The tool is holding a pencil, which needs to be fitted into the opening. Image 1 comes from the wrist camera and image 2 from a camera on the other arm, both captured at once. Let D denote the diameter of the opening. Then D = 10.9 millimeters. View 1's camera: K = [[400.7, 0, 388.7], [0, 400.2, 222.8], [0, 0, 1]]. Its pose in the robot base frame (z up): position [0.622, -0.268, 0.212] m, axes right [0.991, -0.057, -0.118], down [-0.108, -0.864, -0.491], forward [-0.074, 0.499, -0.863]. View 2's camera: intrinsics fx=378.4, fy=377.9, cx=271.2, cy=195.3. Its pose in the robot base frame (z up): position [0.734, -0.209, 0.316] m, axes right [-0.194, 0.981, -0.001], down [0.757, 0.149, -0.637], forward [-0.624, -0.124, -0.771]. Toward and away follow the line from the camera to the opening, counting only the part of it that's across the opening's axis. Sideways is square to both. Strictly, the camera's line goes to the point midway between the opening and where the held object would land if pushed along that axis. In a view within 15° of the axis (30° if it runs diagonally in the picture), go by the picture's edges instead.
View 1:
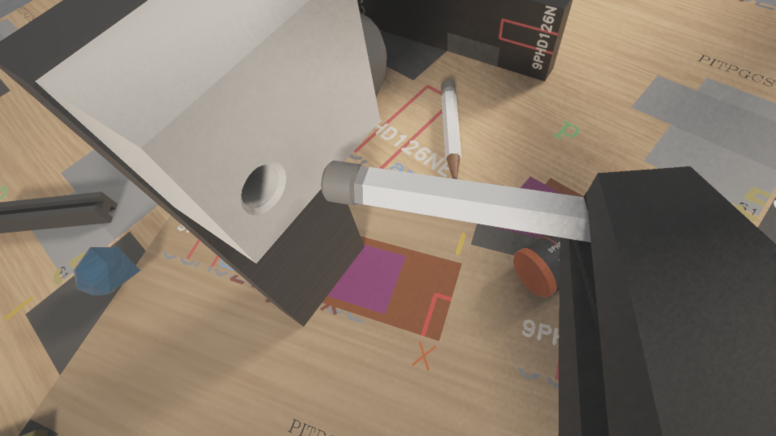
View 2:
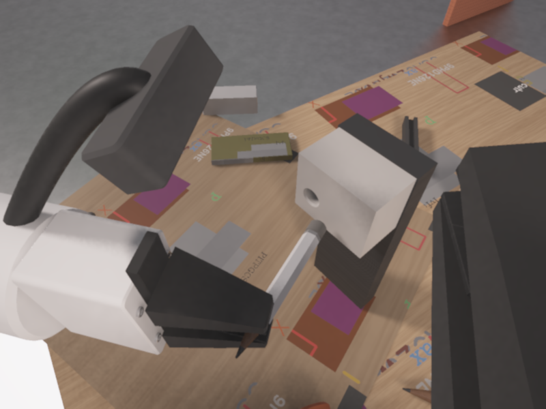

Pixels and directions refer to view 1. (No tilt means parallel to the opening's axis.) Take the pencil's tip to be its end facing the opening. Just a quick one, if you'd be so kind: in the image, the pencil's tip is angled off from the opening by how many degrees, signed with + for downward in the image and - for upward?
+18.0°
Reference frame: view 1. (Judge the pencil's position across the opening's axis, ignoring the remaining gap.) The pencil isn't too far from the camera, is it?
Yes, it is.
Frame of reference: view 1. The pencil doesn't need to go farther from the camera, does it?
No, it doesn't.
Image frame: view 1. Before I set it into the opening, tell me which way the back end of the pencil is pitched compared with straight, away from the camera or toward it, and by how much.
Away from the camera by 5.3°
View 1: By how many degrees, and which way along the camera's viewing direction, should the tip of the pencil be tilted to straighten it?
5.3° away from the camera
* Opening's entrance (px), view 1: (264, 189)
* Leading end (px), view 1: (328, 180)
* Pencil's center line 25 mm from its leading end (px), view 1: (424, 195)
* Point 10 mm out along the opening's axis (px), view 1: (296, 207)
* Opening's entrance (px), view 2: (311, 197)
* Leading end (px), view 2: (319, 224)
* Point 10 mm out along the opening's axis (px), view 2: (299, 206)
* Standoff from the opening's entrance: 5.4 mm
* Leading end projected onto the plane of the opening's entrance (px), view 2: (325, 220)
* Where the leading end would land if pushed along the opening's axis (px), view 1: (312, 172)
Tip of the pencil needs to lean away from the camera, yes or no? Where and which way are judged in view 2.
No
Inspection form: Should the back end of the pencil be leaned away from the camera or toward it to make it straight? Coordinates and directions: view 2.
The back end should be leaned 9.7° away from the camera.
